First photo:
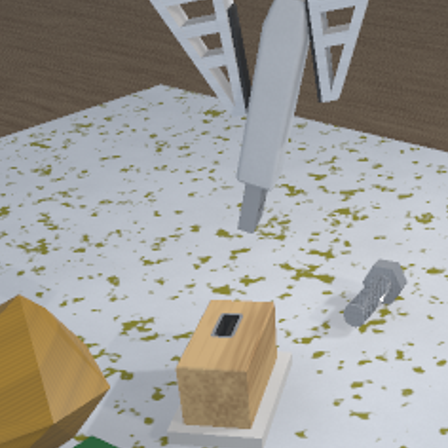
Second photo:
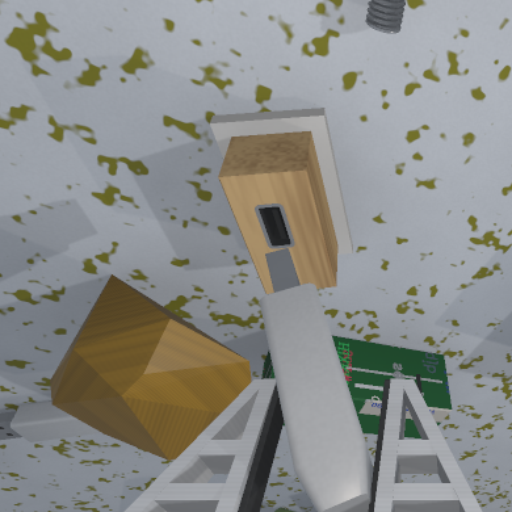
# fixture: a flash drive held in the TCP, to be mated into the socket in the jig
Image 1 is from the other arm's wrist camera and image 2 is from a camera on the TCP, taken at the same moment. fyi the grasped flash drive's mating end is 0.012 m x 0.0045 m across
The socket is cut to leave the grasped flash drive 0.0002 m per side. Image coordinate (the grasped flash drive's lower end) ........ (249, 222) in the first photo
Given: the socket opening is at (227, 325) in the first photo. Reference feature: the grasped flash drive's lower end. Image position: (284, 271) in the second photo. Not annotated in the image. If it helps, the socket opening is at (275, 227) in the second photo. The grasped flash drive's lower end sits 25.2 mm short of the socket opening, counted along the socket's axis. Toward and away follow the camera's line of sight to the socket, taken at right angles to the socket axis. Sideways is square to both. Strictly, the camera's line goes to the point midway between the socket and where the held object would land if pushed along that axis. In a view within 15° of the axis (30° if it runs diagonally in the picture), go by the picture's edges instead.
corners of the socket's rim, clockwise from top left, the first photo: (223, 314), (240, 315), (230, 336), (213, 335)
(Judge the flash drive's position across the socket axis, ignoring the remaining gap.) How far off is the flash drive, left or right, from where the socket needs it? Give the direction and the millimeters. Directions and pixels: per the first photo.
8.5 mm right
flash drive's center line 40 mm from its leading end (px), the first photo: (283, 53)
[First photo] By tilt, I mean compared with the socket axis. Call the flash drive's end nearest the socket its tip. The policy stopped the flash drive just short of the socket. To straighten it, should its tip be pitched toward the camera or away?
Its tip should be pitched toward the camera.
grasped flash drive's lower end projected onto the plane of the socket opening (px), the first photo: (255, 312)
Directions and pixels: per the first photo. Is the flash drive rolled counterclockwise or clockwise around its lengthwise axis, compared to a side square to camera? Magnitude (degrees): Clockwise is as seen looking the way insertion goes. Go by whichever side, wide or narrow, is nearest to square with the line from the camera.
clockwise, 7°
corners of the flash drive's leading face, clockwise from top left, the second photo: (264, 253), (288, 246), (301, 288), (280, 294)
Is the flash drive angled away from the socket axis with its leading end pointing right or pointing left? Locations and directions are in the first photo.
left
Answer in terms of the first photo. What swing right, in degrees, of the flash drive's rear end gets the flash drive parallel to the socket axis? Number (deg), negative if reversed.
-15
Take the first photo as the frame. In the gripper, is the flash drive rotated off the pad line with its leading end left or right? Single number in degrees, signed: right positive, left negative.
-24
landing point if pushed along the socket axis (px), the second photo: (294, 197)
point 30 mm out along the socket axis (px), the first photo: (217, 216)
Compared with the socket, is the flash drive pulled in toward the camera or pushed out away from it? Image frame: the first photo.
Pushed out
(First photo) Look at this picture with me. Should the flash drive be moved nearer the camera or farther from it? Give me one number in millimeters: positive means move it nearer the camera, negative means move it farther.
+6.5 mm
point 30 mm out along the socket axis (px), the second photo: (259, 319)
